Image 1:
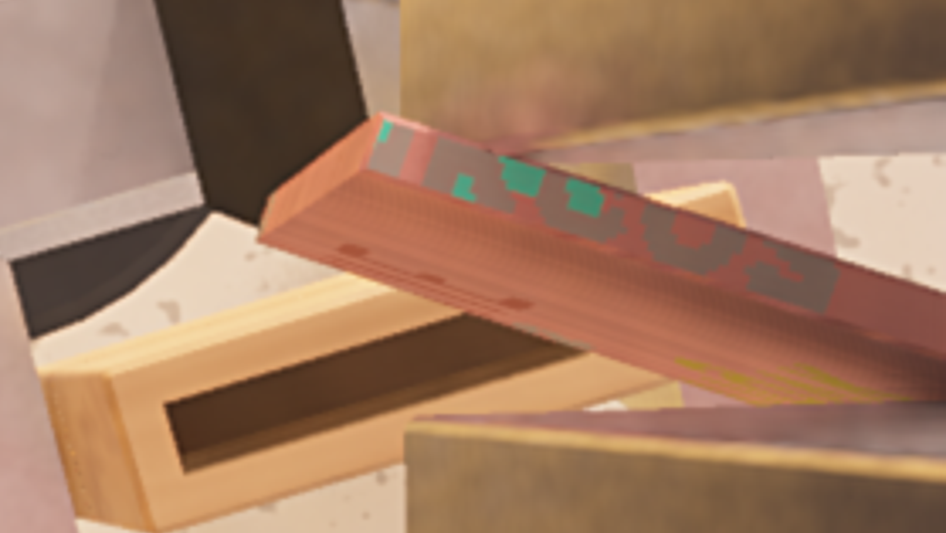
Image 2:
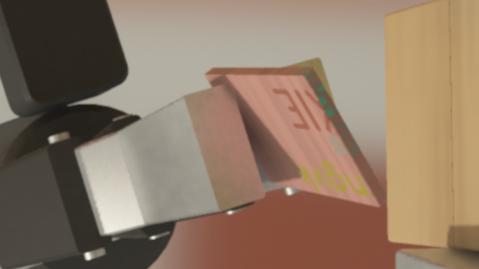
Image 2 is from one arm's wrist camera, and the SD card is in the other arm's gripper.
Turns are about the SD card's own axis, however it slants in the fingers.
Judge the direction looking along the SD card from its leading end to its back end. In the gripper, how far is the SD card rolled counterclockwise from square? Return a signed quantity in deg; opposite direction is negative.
+20
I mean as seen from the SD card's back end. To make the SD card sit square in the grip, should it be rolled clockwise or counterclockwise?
counterclockwise
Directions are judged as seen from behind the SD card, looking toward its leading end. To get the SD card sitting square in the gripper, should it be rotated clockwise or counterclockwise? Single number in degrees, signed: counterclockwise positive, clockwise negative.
+20
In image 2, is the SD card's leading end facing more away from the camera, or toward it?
toward
